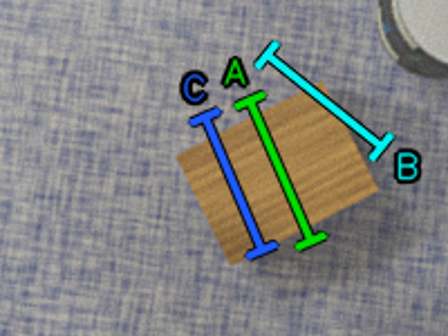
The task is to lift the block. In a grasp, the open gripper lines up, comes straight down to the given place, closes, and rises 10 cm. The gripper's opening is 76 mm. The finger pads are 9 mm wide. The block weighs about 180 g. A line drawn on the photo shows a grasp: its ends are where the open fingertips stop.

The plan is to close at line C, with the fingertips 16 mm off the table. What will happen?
It's held firmly, and lifts cleanly.
